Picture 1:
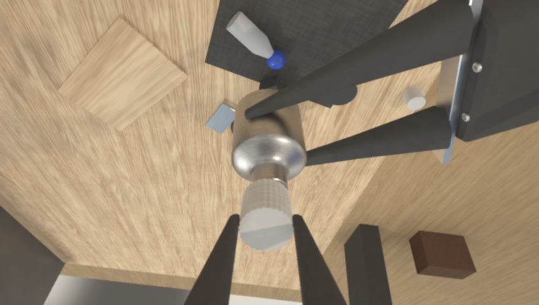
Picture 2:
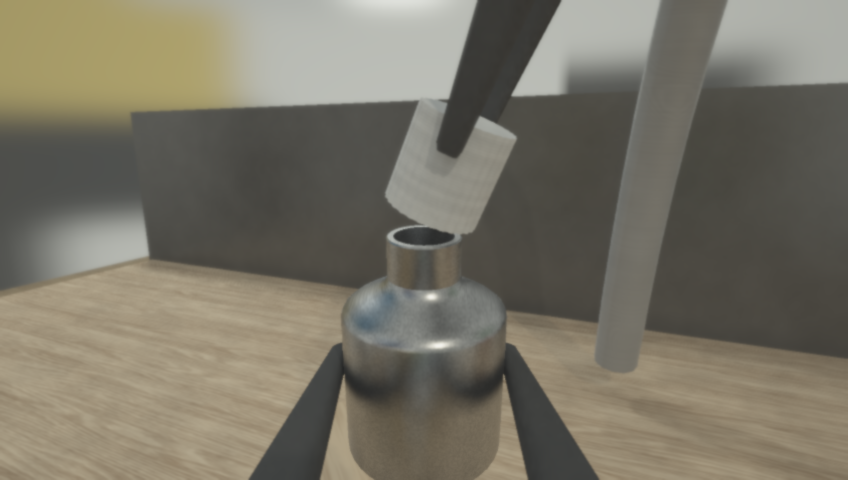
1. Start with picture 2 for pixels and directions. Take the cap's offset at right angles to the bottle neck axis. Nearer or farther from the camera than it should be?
farther

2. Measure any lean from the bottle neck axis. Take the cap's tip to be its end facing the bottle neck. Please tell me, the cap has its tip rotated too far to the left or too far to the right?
Too far to the left.

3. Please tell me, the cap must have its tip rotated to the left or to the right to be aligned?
To the right.

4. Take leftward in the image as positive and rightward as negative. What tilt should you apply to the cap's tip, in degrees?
-21°

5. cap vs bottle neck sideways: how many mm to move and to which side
2 mm, left

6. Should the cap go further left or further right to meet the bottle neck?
left

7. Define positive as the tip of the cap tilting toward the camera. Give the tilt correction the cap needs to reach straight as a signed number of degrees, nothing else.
5

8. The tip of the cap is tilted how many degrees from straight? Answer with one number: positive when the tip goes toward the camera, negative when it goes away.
-5°

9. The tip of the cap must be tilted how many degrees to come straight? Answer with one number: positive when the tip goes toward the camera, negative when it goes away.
+5°
